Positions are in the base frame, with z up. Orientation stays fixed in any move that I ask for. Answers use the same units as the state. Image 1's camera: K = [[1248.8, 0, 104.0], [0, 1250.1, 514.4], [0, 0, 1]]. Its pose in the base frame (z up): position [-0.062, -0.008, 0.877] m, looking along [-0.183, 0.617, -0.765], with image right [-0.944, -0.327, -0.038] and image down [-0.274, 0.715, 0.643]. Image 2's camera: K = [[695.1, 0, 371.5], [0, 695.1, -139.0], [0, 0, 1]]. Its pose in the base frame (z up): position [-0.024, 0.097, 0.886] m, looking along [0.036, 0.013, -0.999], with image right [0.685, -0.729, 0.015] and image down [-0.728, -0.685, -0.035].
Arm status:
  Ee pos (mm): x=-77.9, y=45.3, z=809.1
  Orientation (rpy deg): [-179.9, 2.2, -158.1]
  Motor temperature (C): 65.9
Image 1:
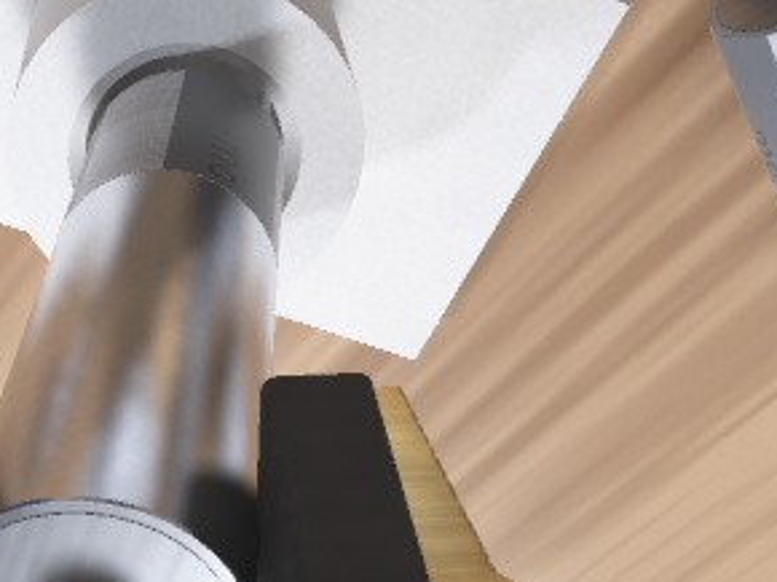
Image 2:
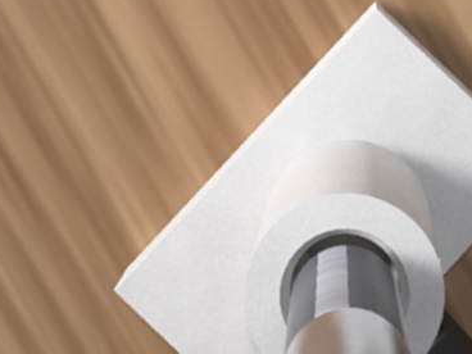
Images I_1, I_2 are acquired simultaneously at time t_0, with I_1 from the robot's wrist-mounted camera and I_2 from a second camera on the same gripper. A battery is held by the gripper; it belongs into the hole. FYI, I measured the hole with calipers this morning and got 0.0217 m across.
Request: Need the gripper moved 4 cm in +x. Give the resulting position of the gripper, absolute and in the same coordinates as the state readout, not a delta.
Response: x=-37.9, y=45.3, z=809.1
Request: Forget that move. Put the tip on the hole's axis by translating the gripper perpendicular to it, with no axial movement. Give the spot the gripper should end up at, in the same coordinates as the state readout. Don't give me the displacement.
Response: x=-77.8, y=45.6, z=809.1
